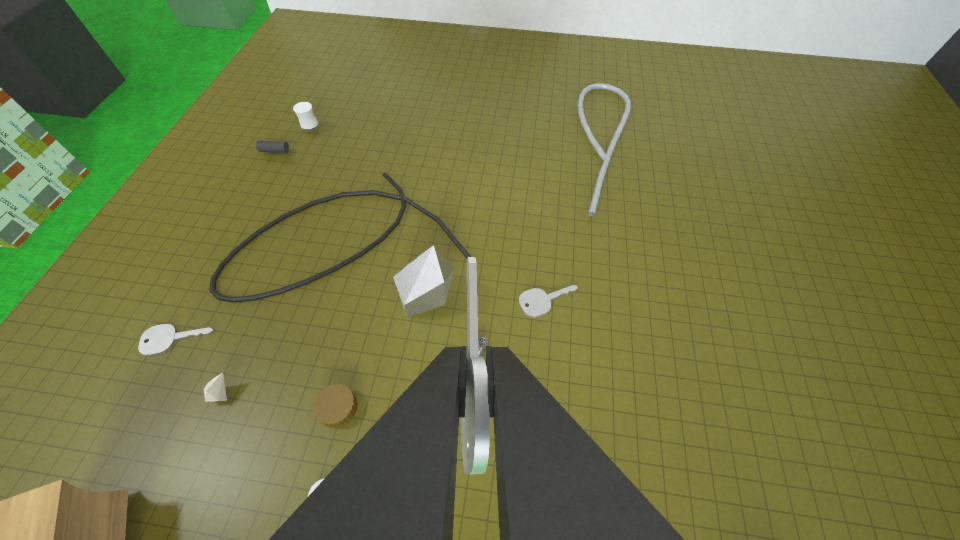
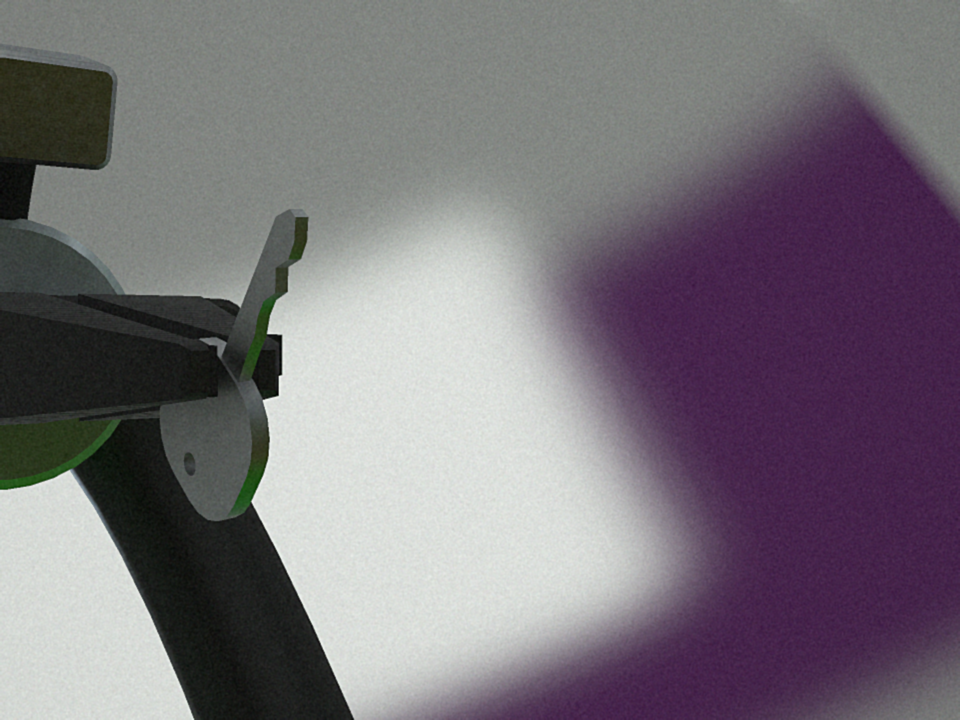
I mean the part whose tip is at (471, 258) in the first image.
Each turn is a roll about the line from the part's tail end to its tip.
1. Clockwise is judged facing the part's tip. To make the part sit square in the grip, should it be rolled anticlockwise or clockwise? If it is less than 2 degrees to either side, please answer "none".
clockwise
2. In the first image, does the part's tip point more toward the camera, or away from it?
away
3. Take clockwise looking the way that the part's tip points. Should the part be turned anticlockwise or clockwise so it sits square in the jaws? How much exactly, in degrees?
8.2 degrees anticlockwise
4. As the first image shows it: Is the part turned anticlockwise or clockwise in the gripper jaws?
clockwise
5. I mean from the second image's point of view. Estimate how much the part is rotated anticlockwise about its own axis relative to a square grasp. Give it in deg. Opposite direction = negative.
+8.2
